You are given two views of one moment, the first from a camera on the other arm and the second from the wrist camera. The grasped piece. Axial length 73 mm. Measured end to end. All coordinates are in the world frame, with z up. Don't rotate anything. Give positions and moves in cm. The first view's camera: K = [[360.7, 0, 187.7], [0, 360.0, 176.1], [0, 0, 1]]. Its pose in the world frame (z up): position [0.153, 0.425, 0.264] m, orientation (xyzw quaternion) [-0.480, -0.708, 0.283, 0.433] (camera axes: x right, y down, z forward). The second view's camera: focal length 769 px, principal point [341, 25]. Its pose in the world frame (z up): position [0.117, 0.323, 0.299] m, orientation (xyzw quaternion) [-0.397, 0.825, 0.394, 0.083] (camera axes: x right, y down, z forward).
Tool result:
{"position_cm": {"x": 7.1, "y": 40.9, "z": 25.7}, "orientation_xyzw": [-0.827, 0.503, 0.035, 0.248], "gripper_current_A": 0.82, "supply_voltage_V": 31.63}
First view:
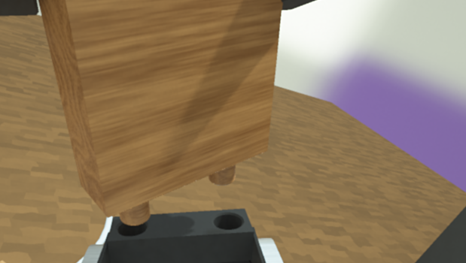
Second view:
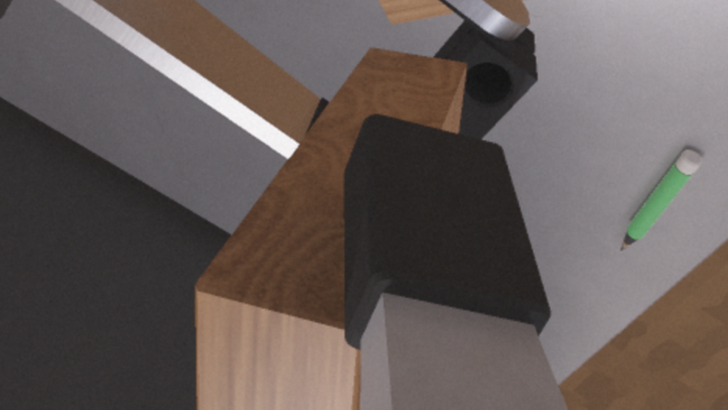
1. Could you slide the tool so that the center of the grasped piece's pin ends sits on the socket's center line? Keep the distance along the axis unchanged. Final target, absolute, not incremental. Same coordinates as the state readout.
{"x": 6.7, "y": 40.8, "z": 25.6}
